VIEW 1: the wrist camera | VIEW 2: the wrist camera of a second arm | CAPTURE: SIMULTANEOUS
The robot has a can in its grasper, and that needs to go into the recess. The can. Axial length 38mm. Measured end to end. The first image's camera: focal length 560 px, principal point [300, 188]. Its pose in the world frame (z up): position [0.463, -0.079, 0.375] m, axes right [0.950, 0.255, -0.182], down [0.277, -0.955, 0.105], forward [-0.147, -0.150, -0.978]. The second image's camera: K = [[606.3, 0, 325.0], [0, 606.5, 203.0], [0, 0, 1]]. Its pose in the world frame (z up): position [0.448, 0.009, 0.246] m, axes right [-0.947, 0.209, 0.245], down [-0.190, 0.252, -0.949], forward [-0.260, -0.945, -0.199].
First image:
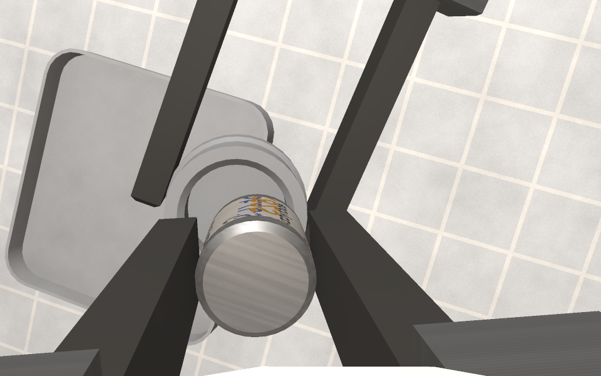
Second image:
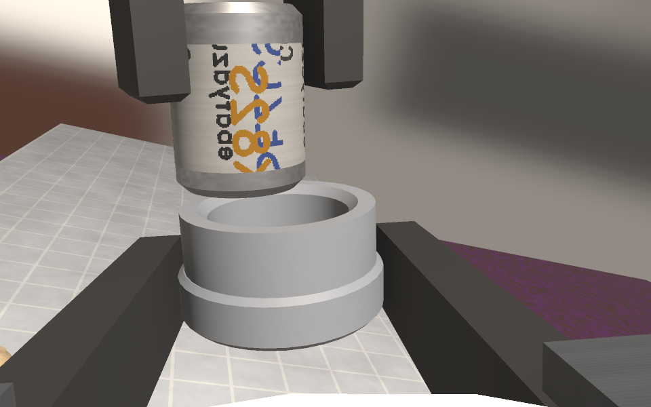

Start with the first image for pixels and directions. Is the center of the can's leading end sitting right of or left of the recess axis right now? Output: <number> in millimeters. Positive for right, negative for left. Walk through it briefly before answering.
Leading end at [256, 239], recess at [236, 217]
Gap along the axis ≈ 3.7 mm
Pushed straight in, it lands at [256, 236]
Its miss has a component of 19.6 px right
Scale that way ≈ 3.37 px/mm
Offset = 19.6 / 3.37 = 5.8 mm
Answer: 5.8
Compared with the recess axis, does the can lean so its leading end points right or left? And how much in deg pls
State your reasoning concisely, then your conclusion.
Leading end at [256, 239]
30 mm back along its center line: [256, 272]
If it were straight, that would be at [258, 273]
The difference has a component of 2.5 px left
At about 4.17 px/mm, that's 2.5 / 4.17 = 0.6 mm
Its tail end leans asin(0.6 / 30) = 1° that way, so its leading end points right
Answer: 1° right
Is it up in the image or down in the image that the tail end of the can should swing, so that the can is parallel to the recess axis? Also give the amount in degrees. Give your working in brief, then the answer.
Leading end at [256, 239]
30 mm back along its center line: [256, 272]
If it were straight, that would be at [258, 273]
The difference has a component of 1.3 px up in the image
At about 3.98 px/mm, that's 1.3 / 3.98 = 0.3 mm
Its tail end leans asin(0.3 / 30) = 1° that way, so its leading end points down in the image
Answer: 1° down
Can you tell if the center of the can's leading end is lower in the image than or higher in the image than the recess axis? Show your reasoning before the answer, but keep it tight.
Leading end at [256, 239], recess at [236, 217]
Gap along the axis ≈ 3.7 mm
Pushed straight in, it lands at [256, 236]
Its miss has a component of 19.8 px down in the image
Scale that way ≈ 3.26 px/mm
Offset = 19.8 / 3.26 = 6.1 mm
Answer: lower
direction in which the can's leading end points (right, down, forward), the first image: [-0.07, -0.17, 0.98]
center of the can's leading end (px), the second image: [242, 184]
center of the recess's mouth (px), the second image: [278, 202]
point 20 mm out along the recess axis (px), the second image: [272, 110]
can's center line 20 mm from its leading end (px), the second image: [237, 92]
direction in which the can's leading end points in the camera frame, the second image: [0.01, 0.96, 0.27]
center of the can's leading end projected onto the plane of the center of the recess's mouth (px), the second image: [243, 200]
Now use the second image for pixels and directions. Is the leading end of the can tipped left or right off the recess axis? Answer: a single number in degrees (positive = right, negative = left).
-1
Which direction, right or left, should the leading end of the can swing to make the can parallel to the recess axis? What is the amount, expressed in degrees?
1° right
